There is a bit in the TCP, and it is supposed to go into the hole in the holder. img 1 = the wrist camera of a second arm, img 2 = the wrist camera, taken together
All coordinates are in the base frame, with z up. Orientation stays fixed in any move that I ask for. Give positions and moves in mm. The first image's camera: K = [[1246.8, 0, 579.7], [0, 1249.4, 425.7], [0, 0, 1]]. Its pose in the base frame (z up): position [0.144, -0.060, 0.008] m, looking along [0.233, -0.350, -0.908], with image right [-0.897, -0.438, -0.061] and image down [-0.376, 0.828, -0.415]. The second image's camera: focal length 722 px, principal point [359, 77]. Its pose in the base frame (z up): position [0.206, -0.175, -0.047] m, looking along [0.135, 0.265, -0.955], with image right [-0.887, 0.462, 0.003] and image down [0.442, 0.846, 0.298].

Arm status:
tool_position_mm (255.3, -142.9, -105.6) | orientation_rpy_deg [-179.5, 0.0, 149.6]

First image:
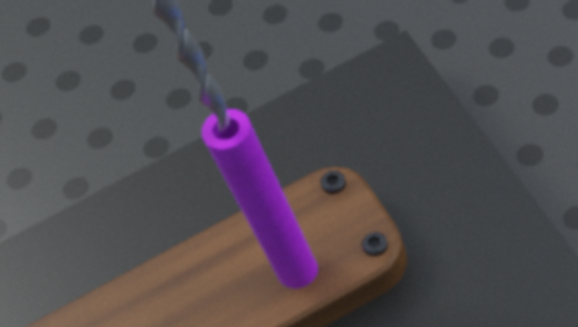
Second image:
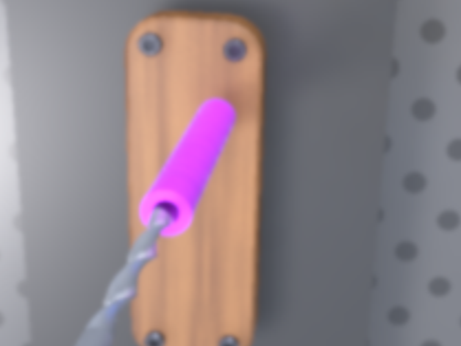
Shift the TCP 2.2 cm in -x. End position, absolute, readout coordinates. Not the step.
(233.3, -142.9, -105.6)
